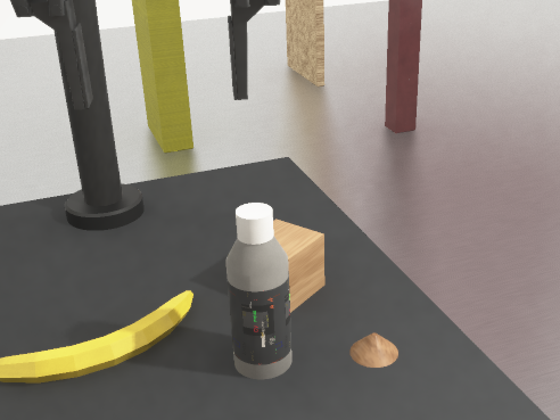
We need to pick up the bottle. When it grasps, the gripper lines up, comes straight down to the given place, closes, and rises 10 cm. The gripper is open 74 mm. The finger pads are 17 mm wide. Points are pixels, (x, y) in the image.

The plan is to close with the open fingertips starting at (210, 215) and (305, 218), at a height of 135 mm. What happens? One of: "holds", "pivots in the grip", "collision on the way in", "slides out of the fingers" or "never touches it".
holds
